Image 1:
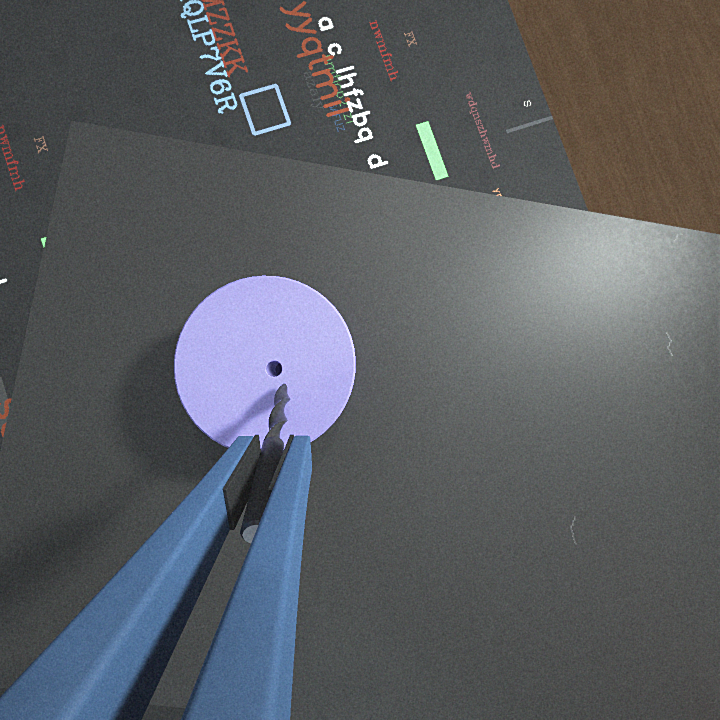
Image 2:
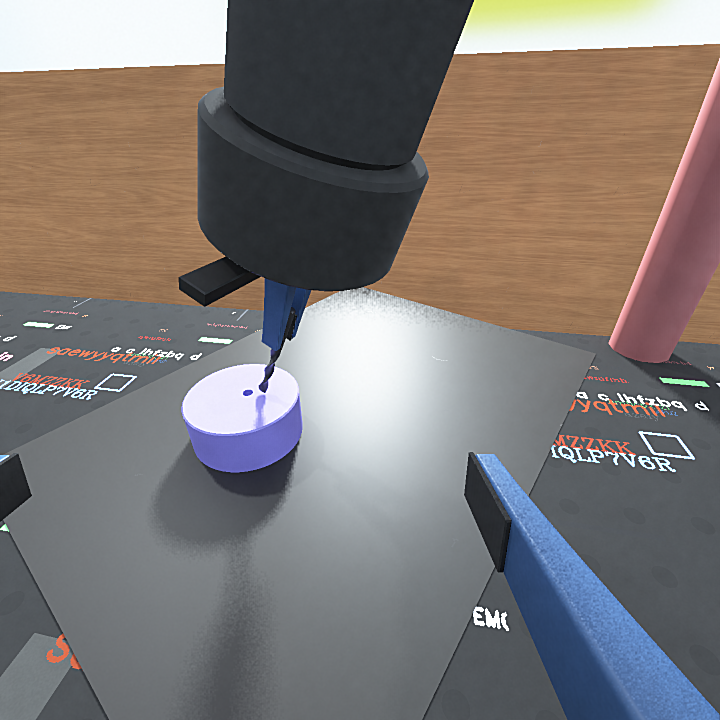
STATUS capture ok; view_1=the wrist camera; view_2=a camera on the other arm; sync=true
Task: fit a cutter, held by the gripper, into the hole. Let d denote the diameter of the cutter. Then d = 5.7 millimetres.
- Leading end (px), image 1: (284, 390)
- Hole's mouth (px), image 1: (273, 368)
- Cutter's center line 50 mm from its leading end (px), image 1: (264, 490)
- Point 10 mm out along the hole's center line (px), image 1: (266, 368)
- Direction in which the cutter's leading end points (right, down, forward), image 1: [-0.15, -0.34, 0.93]
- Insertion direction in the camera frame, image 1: [-0.04, 0.05, 1.00]
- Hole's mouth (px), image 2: (247, 392)
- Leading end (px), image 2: (262, 389)
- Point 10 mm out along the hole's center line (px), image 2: (245, 379)
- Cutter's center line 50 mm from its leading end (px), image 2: (284, 325)
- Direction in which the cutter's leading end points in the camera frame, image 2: [-0.38, 0.73, 0.58]
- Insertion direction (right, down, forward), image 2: [0.01, 0.84, 0.54]
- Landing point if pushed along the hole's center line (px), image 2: (262, 392)
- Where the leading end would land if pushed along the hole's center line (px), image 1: (285, 390)
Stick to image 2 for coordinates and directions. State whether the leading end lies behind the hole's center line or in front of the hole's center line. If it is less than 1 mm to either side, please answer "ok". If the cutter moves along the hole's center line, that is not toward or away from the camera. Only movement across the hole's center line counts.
In front
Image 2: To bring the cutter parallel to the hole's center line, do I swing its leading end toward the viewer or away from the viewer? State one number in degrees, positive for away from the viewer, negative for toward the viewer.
-13
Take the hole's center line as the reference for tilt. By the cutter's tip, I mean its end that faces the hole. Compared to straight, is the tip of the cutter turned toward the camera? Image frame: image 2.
No
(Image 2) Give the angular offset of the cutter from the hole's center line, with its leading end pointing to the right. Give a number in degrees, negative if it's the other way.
-20
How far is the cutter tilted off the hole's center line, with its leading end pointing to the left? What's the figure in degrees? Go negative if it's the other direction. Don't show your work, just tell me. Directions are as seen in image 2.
20
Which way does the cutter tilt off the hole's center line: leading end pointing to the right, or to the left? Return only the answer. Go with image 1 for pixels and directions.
Left
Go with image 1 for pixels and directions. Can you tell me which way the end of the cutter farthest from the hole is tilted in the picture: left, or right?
Right
